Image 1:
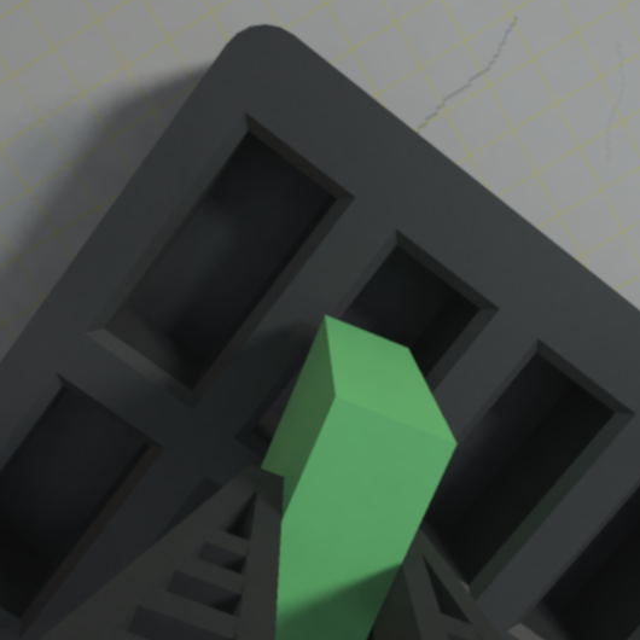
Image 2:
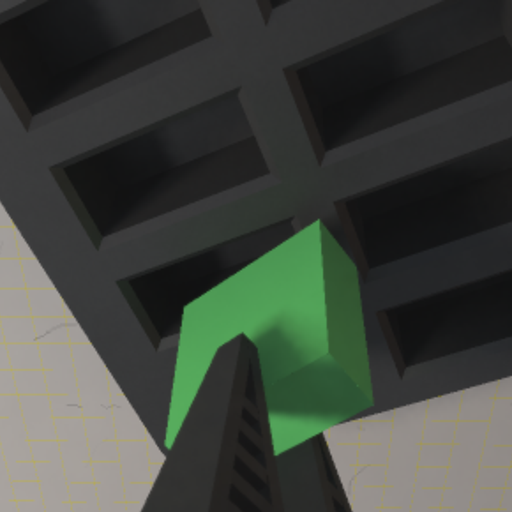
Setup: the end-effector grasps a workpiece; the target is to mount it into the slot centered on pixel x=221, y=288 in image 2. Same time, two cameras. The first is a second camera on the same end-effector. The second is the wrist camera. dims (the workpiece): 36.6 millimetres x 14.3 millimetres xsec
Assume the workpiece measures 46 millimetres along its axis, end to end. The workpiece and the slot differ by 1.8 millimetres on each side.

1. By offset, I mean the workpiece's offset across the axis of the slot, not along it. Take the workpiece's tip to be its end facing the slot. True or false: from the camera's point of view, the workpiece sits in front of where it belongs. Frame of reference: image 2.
True
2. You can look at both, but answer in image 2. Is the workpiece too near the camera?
Yes
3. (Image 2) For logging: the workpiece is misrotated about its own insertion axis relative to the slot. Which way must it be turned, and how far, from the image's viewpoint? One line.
clockwise 14.8 degrees
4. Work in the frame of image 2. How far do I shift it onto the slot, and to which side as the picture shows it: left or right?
10 mm to the left
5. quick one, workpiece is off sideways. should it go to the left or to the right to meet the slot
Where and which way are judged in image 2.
to the left
